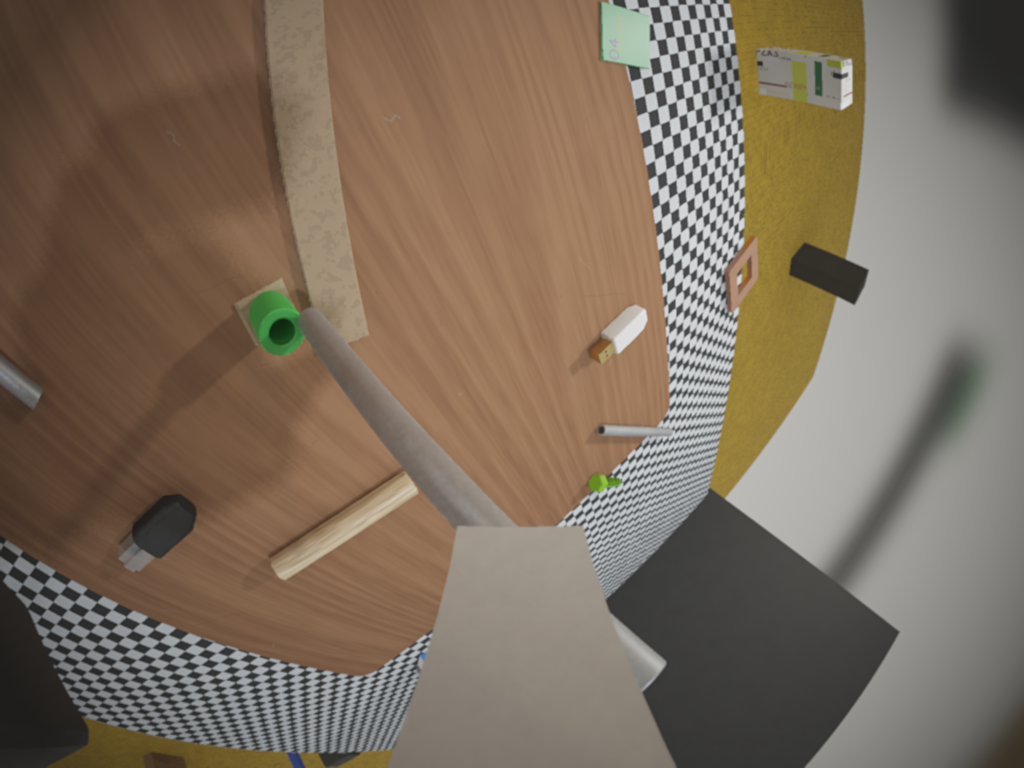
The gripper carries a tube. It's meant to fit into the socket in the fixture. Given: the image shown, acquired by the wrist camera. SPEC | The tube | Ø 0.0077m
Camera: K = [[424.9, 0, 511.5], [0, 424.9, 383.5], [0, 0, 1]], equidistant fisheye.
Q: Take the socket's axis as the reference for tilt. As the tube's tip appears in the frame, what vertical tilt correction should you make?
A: Tip tilted down

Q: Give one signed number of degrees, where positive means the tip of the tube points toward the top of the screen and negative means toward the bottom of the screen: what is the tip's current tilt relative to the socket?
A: 6

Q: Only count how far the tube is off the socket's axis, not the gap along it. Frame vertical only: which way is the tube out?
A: Toward the top

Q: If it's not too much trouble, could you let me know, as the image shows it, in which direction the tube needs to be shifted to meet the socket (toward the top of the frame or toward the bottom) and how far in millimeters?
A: Toward the bottom of the frame, 2.1 mm

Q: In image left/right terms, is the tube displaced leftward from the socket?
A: No

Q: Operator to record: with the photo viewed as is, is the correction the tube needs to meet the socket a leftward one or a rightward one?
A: Leftward

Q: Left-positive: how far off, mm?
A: -8.3 mm
